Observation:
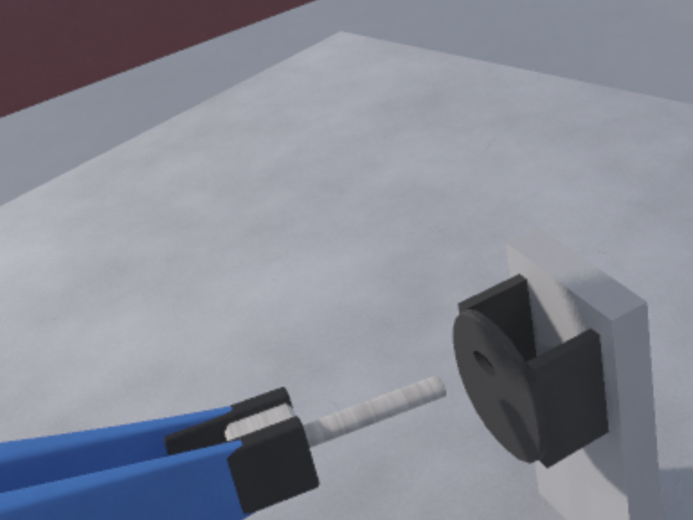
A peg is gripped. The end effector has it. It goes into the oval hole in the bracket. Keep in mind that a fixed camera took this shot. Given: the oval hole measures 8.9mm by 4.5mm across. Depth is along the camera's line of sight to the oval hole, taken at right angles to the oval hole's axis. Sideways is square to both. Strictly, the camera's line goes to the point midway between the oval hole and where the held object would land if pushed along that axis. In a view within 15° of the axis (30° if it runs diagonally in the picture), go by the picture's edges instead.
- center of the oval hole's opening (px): (484, 363)
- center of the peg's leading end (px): (441, 385)
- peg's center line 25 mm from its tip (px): (322, 430)
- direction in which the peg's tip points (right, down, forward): [0.90, -0.27, 0.33]
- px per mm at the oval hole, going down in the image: 4.8
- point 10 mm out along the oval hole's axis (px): (443, 385)
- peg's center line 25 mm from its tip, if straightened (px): (330, 443)
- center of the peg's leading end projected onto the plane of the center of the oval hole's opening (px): (484, 363)
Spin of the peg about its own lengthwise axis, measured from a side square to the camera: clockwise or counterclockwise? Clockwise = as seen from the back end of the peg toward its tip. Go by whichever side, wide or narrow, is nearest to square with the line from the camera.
clockwise
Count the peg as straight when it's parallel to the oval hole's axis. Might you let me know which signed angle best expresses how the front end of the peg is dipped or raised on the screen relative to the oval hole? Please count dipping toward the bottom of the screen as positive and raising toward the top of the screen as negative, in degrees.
+7°
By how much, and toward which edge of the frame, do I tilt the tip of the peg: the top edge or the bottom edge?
7° toward the top edge
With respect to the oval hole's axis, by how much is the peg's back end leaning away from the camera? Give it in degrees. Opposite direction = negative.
8
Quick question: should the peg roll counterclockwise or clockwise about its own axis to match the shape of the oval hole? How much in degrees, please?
clockwise, 18°
